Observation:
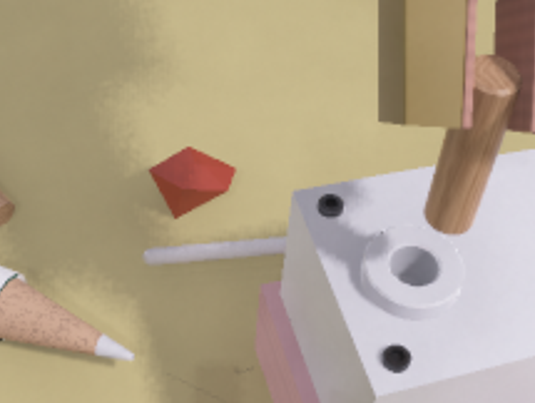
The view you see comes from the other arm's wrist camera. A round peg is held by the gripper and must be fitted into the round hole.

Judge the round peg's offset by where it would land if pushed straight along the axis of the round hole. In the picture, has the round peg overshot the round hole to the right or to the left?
It has overshot to the right.
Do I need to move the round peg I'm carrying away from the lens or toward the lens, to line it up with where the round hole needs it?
I need to move it away from the lens.
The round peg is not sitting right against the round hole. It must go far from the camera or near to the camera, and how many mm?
Far from the camera, by 1.6 mm.
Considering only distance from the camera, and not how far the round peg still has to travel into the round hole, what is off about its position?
It is too close to the camera
